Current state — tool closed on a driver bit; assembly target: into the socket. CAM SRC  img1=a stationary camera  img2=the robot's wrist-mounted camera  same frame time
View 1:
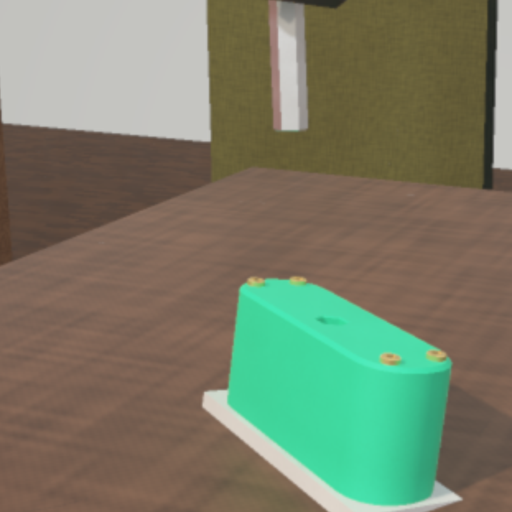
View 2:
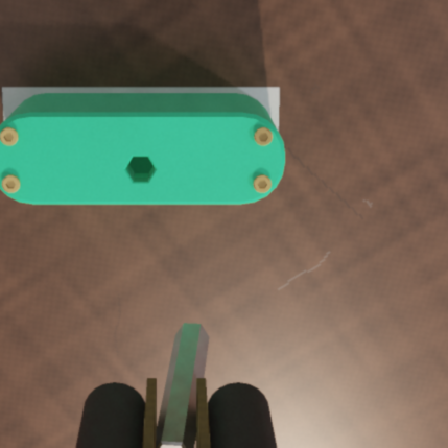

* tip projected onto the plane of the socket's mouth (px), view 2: (189, 258)
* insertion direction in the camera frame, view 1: [-0.14, 0.98, 0.15]
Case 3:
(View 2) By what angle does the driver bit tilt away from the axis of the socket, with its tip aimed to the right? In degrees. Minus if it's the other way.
6
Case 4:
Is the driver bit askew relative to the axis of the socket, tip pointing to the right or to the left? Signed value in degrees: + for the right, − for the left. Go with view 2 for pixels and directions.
6
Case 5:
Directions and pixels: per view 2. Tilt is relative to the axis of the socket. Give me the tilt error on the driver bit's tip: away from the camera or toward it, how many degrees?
Toward the camera, 7°
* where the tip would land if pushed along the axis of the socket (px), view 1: (265, 341)
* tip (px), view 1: (291, 130)
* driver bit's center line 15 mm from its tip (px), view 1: (288, 54)
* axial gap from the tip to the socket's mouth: 43.6 mm
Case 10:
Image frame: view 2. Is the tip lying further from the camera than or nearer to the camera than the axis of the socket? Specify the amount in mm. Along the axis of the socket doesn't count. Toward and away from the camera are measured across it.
22.1 mm further
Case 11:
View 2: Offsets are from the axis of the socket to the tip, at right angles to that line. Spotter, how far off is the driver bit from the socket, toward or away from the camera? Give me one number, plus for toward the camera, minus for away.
-22.1 mm
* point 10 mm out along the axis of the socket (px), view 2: (138, 180)
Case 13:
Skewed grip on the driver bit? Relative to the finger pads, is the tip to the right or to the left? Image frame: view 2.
right
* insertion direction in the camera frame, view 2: [0.00, -0.22, 0.97]
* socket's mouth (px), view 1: (332, 320)
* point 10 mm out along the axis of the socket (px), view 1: (337, 277)
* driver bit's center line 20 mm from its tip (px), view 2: (182, 395)
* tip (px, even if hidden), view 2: (192, 335)
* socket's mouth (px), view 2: (140, 169)
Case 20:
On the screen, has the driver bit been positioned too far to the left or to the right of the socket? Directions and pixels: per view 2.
It has been positioned too far to the right.
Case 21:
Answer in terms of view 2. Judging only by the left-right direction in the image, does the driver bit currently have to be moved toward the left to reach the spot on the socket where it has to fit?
Yes
